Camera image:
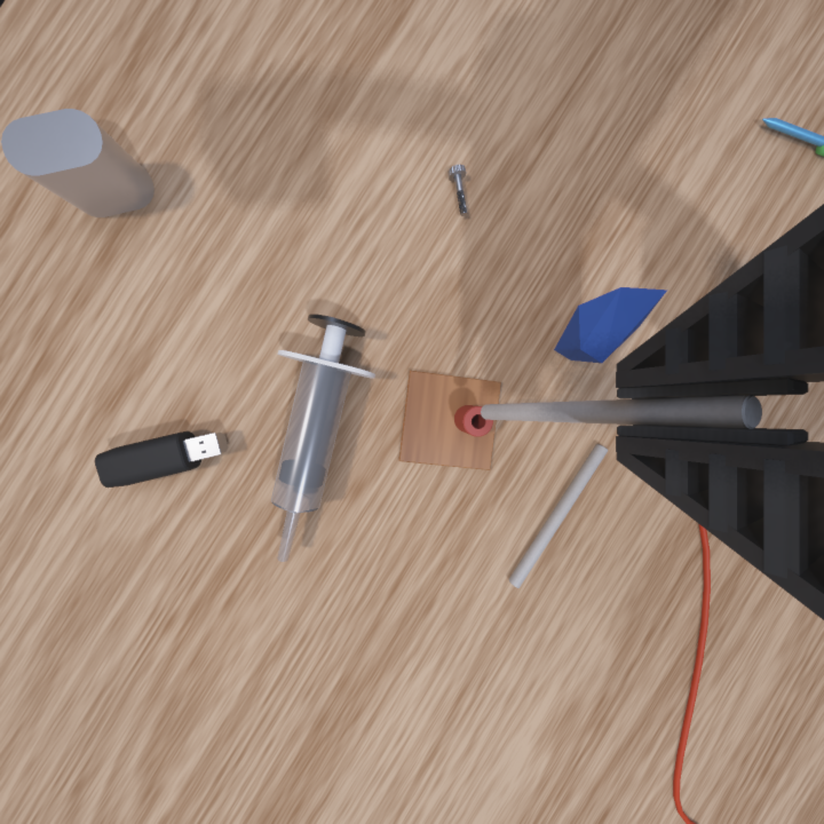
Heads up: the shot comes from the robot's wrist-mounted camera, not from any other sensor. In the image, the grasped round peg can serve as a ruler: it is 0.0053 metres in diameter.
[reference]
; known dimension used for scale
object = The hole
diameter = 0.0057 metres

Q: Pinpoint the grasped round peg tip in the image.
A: (486, 411)
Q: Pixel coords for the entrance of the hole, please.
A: (478, 421)
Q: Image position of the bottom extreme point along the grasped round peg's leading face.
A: (485, 419)
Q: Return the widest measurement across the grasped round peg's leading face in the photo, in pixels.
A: 15
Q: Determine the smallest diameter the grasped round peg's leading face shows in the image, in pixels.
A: 13
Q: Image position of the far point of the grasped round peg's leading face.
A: (493, 413)
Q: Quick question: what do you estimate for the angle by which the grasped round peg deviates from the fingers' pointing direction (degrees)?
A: 9
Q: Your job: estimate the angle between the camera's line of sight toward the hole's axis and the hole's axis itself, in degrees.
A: 17
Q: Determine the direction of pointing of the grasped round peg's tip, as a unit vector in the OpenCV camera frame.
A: [-0.37, 0.00, 0.93]
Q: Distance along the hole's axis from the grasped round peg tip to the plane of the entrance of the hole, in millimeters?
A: 8.5 mm
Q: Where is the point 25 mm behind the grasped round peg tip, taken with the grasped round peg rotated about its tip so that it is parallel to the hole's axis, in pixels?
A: (515, 416)
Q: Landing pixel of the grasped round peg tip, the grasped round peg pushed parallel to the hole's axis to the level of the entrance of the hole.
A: (479, 410)
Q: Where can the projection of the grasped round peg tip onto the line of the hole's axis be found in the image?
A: (485, 423)
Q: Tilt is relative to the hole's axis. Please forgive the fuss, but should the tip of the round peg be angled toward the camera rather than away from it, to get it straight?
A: No
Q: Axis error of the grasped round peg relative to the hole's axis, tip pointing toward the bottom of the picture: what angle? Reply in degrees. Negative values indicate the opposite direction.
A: 6
